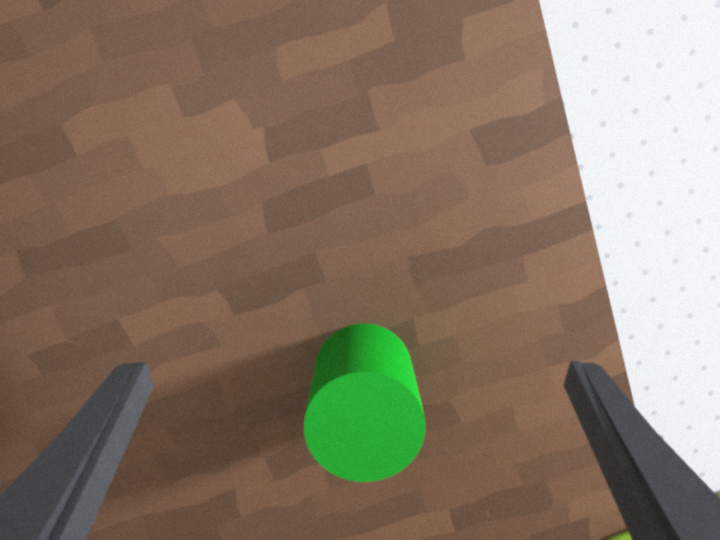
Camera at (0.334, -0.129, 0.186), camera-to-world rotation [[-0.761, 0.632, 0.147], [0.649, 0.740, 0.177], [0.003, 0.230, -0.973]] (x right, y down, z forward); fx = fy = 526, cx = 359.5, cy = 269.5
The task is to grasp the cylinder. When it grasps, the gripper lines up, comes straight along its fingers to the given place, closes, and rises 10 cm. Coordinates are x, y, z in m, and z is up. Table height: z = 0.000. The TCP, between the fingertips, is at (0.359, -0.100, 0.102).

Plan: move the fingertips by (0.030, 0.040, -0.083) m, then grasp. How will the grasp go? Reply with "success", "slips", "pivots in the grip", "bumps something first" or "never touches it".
success

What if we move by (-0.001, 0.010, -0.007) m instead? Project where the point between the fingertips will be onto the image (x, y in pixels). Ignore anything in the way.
(397, 388)

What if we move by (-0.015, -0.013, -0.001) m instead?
(376, 261)

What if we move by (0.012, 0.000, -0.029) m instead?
(318, 351)

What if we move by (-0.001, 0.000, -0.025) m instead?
(361, 321)
